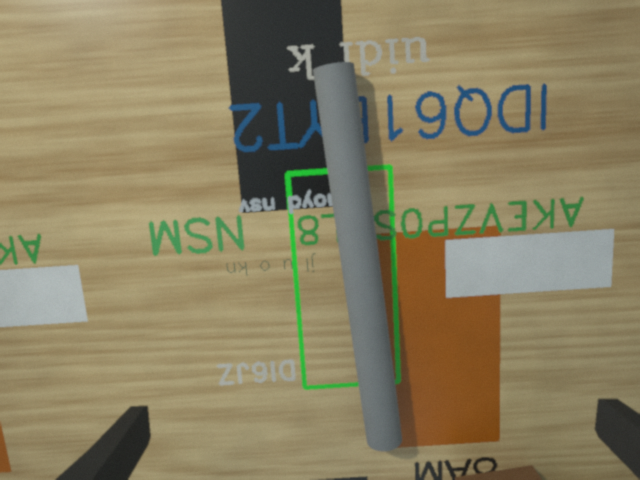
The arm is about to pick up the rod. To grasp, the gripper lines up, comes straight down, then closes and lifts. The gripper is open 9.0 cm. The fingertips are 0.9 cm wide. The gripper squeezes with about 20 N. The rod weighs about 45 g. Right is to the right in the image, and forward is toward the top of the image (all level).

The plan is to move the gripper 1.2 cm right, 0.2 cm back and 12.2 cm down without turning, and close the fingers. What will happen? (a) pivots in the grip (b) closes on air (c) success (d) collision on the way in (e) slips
e
